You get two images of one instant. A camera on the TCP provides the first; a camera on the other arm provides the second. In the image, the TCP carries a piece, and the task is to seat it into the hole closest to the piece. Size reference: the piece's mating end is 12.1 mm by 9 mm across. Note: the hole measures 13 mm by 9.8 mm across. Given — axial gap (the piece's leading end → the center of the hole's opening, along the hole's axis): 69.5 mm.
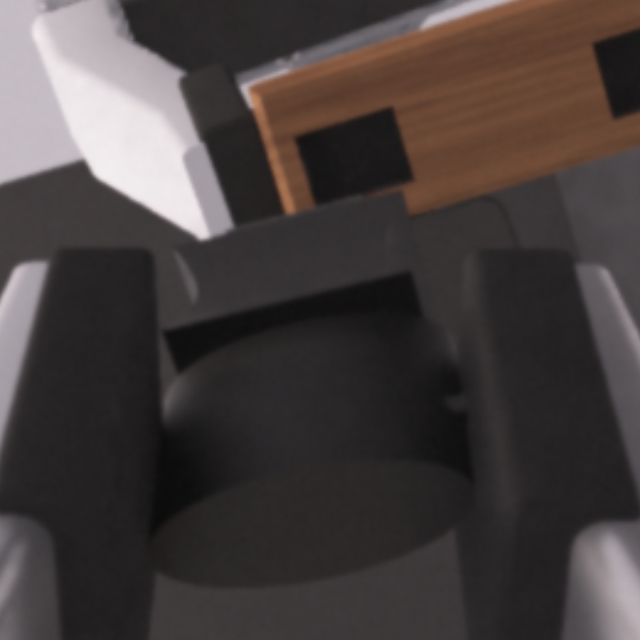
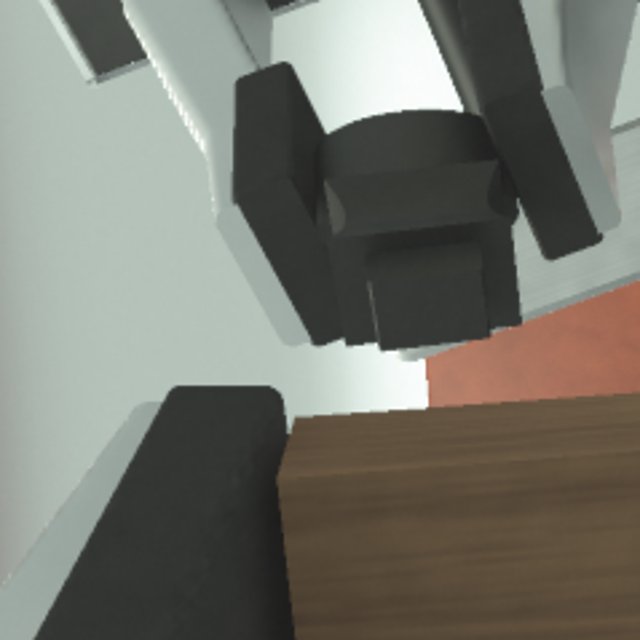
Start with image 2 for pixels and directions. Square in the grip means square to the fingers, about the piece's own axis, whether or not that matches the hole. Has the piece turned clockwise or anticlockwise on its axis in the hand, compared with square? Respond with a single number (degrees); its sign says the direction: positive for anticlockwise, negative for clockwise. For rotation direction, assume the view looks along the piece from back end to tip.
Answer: 16
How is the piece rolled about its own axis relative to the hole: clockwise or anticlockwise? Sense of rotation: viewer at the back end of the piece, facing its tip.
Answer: Clockwise
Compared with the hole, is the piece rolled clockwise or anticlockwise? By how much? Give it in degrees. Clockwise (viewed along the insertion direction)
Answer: Clockwise, 3°
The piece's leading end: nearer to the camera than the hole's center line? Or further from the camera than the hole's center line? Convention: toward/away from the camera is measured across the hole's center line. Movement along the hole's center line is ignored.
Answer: Nearer
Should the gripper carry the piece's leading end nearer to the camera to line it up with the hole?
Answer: No
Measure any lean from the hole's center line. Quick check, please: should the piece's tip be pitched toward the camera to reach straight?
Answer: Yes
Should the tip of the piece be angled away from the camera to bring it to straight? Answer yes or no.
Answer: no
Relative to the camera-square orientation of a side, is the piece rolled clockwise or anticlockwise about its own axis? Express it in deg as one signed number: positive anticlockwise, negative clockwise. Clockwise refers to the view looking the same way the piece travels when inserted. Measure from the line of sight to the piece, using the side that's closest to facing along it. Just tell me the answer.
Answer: -1
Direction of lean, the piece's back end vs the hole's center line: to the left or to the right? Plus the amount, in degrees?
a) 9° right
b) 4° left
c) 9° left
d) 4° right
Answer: b
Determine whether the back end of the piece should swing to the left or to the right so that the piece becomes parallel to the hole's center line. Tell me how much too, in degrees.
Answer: Right, 4°
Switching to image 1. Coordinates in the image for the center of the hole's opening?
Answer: [354, 159]
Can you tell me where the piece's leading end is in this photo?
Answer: [307, 254]
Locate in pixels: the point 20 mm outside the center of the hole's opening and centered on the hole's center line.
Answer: [348, 175]
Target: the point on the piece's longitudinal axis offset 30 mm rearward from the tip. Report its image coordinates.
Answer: [308, 451]
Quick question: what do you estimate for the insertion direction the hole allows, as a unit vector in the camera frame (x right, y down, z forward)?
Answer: [0.11, -0.21, 0.97]
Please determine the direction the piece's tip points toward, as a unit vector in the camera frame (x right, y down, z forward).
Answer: [0.04, -0.53, 0.85]
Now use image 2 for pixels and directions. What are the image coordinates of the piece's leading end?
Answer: [430, 311]
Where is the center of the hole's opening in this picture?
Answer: [456, 524]
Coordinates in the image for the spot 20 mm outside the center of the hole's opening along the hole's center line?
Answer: [454, 447]
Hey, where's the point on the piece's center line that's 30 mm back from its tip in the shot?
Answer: [413, 179]
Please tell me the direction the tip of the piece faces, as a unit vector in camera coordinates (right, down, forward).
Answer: [0.19, 0.60, -0.78]
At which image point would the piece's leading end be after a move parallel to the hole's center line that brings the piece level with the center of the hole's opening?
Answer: [425, 512]
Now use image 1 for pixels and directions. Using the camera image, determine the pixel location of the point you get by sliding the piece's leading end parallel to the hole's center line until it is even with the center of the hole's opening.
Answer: [340, 171]
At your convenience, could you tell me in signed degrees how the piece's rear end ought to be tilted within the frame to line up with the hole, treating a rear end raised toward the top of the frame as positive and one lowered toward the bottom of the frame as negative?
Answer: +19°
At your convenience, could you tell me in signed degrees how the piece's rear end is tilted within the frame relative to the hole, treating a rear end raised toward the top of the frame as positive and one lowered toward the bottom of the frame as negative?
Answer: -19°
